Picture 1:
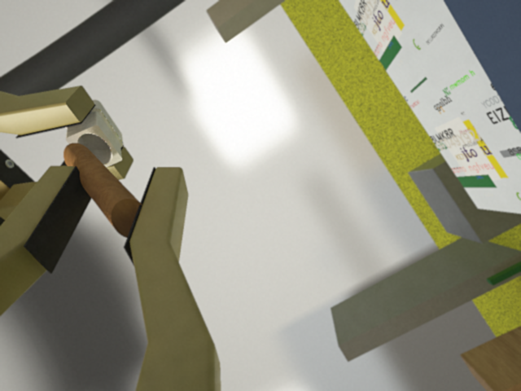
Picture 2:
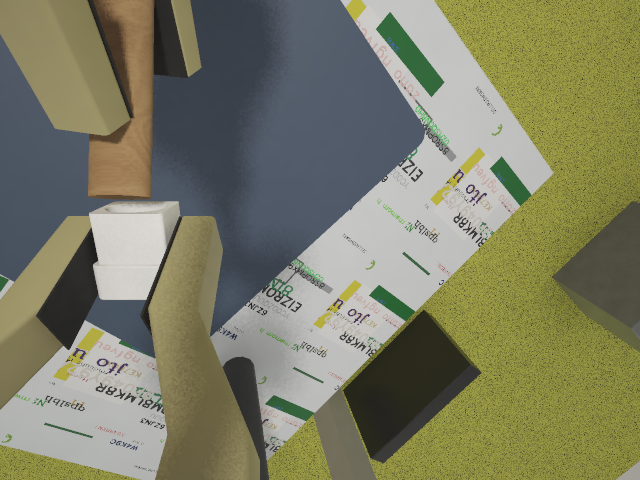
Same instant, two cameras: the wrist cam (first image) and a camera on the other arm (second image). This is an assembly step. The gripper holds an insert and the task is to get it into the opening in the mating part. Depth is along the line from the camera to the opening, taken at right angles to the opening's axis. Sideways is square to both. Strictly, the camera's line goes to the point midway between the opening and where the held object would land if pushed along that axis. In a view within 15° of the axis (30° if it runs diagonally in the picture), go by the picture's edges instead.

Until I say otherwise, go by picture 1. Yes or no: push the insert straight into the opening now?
No. Tilt the insert's back end 16.2° to the left and 10.5° away from the viewer, pivoting on its tip. Roll it 5.8° anticlockwise, as seen from its back end. Shift the insert 5 mm to the right and 3 mm toward the viewer. Then guide it straight in.
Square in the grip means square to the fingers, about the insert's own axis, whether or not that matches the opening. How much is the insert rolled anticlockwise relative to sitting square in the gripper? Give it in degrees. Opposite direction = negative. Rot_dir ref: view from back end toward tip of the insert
13.2
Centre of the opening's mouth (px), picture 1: (95,149)
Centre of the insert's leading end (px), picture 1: (80,159)
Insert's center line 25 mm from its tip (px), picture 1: (101,184)
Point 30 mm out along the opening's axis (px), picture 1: (96,191)
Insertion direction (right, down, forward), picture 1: [-0.39, -0.59, 0.71]
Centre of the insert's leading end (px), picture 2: (120,197)
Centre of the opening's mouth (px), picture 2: (136,207)
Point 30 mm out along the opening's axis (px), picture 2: (117,89)
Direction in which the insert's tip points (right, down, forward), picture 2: [-0.01, 1.00, -0.01]
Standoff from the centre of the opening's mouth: 4 mm
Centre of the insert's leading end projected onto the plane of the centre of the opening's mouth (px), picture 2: (122,213)
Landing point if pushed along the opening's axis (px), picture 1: (80,154)
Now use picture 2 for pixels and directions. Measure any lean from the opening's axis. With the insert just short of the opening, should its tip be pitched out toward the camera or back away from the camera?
Back away from the camera
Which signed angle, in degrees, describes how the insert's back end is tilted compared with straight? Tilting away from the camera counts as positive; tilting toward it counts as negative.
+17.0°
